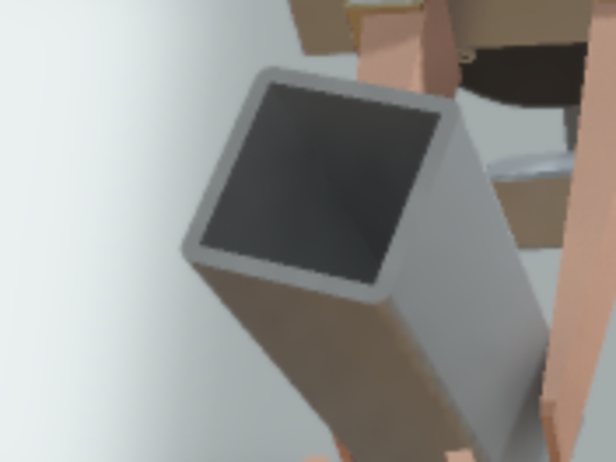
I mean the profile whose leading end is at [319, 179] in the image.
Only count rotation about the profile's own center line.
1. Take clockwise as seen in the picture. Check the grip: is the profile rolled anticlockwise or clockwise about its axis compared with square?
Clockwise
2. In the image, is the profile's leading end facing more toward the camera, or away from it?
Toward
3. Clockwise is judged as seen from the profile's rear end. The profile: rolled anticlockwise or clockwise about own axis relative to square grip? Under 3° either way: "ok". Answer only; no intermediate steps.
Anticlockwise
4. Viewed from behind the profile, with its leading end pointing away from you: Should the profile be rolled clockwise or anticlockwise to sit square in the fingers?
Clockwise
